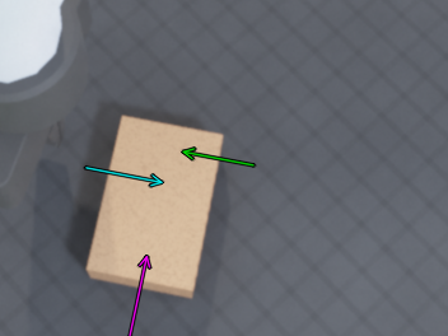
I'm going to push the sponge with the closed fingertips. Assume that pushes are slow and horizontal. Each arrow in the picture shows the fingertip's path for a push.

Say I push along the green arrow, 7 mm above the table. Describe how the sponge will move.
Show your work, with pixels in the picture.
The push goes from (253, 165) to (183, 151).
In the picture, it goes mostly left.
The center of mass is at (156, 206).
The push's line passes above the center of mass.
Pushing left, above the center of mass, turns it counterclockwise.
Answer: It slides, and turns counterclockwise by about 25° (seen from above).
